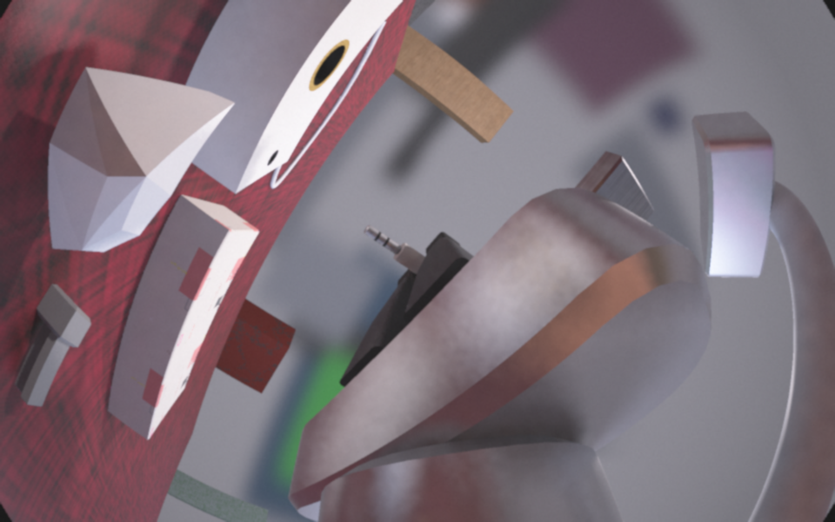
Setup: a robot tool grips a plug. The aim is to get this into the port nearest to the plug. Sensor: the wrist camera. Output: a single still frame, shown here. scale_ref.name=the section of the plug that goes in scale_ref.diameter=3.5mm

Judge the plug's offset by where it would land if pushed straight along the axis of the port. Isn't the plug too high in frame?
No
